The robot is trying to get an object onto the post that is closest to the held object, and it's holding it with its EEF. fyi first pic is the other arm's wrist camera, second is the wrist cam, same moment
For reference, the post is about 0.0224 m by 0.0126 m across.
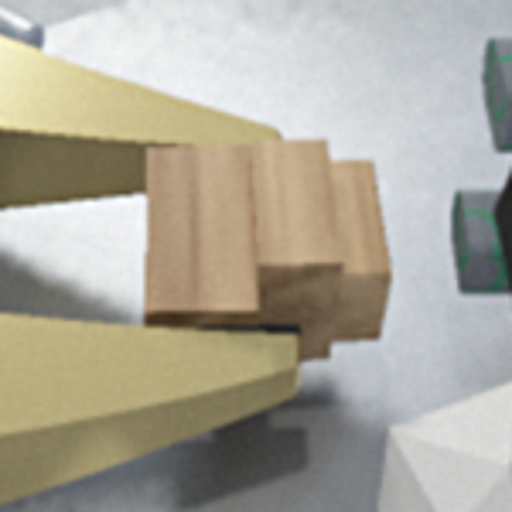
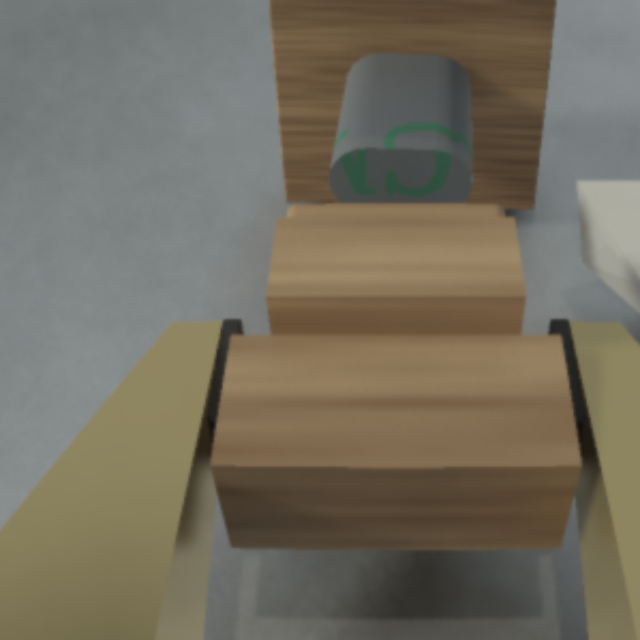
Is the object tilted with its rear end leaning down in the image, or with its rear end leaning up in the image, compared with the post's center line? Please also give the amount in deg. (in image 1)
down, 2°
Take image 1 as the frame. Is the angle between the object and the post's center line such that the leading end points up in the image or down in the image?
up
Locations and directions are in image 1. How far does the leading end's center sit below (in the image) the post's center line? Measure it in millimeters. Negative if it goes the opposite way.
1.4
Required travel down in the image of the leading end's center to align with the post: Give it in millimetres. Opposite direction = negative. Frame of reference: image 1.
-1.4
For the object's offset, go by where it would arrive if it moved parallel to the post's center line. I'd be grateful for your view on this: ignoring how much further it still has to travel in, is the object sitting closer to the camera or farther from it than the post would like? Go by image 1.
farther
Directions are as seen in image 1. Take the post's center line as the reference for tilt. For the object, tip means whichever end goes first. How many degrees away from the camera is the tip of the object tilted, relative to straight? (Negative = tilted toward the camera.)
2°
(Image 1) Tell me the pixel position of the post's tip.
(459, 241)
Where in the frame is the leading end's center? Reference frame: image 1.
(377, 248)
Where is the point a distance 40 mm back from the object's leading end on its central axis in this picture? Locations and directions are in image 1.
(165, 252)
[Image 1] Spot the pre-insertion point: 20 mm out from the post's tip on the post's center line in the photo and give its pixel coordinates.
(355, 241)
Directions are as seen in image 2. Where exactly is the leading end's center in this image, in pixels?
(395, 258)
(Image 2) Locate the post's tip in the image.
(400, 182)
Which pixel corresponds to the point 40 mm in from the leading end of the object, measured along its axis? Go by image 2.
(395, 485)
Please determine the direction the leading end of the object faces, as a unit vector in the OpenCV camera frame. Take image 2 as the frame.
[0.00, -0.72, 0.70]
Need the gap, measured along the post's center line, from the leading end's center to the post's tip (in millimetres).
15.6 mm
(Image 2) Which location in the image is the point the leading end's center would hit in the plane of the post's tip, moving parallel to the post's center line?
(401, 193)
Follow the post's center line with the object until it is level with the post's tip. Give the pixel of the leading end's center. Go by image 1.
(457, 249)
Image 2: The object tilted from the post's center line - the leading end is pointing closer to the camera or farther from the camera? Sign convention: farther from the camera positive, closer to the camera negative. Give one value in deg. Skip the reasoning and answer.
0
